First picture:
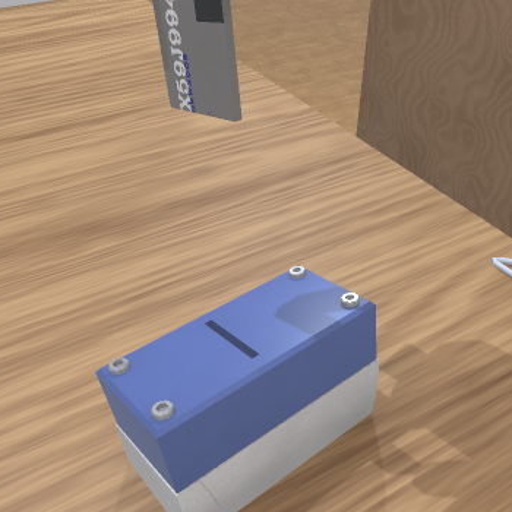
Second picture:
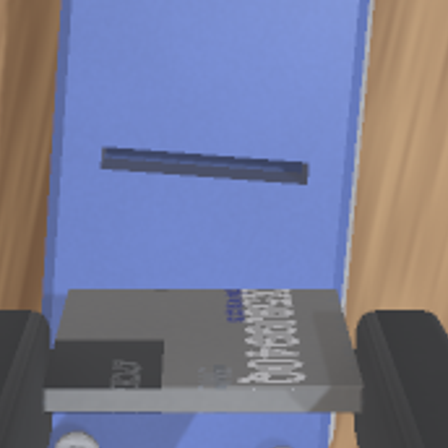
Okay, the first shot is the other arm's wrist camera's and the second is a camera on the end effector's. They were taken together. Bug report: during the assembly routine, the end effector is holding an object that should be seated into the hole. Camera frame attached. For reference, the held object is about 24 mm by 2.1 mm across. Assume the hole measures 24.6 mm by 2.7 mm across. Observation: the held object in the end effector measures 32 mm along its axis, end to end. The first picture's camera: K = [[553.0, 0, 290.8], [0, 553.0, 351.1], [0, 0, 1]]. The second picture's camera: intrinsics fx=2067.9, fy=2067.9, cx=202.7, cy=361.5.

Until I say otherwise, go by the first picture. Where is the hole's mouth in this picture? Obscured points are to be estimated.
[230, 338]

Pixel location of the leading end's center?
[204, 113]

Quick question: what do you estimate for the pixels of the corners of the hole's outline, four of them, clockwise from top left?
[204, 323], [211, 319], [259, 354], [252, 358]

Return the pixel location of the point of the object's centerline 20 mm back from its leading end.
[190, 10]

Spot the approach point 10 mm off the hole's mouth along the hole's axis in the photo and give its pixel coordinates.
[224, 309]

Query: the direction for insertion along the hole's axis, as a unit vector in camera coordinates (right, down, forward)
[0.10, 0.78, 0.62]

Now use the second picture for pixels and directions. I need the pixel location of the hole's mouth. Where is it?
[204, 165]

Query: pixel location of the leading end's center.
[202, 300]

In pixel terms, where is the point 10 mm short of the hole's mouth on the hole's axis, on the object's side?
[205, 175]

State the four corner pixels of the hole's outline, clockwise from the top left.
[101, 146], [309, 162], [307, 184], [100, 169]

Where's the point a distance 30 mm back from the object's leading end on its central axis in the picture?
[203, 392]

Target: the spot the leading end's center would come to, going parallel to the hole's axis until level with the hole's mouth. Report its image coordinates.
[199, 211]

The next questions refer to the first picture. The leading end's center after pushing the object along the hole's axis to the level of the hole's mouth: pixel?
[246, 330]

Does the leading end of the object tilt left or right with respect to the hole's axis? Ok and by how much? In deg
left, 3 degrees

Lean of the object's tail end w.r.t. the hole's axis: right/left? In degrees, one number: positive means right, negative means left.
3

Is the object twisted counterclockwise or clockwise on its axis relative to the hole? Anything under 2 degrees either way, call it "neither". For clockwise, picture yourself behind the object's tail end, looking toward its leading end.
counterclockwise

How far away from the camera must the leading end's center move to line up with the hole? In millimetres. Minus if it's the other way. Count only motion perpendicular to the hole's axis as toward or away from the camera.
-2.4

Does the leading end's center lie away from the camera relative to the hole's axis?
yes

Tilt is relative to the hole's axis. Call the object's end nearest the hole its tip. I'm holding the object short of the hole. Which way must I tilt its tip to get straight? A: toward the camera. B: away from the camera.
B

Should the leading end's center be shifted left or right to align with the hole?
left

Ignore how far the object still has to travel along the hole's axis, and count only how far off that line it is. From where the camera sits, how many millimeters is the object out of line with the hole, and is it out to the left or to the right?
4.9 mm, to the right

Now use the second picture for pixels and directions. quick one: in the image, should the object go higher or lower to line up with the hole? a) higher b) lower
a

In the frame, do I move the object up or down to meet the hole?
up
